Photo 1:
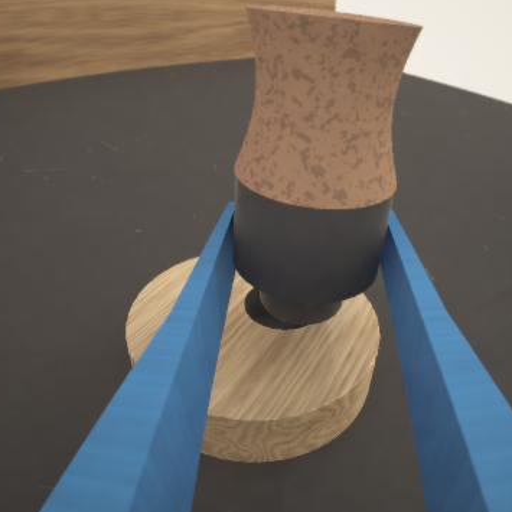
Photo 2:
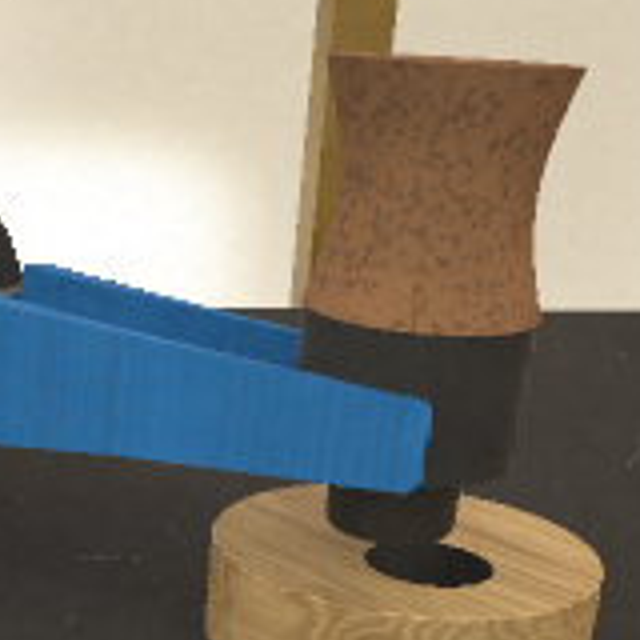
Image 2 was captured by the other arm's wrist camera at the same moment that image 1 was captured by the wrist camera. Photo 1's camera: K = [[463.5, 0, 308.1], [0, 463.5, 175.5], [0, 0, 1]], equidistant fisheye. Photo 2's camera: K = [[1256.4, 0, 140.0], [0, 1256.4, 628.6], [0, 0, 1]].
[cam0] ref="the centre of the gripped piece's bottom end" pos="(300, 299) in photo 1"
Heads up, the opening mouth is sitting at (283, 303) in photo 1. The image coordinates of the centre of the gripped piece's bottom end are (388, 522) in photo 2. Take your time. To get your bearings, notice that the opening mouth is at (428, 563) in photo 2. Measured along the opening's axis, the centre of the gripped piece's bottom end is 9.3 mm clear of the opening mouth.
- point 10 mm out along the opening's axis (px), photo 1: (284, 281)
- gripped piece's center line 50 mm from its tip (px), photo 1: (317, 159)
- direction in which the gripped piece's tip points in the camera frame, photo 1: [-0.10, 0.92, 0.38]
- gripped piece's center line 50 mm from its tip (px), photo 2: (422, 287)
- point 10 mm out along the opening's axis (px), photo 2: (434, 519)
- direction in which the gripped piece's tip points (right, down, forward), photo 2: [-0.05, 0.90, 0.44]
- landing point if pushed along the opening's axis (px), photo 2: (383, 563)
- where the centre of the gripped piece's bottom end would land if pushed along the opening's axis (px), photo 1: (299, 320)
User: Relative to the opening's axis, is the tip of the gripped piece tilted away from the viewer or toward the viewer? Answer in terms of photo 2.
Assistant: away
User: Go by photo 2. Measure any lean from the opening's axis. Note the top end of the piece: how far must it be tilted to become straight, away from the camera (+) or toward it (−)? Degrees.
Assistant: 2°
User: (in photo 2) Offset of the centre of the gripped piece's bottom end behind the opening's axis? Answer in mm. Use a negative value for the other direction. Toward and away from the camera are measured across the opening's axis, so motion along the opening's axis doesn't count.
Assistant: -4
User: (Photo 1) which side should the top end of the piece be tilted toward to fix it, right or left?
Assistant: left
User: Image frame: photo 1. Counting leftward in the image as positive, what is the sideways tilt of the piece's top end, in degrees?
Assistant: -2°
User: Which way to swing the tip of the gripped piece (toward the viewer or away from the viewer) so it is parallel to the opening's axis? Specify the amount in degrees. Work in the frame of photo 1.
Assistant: away, 1°
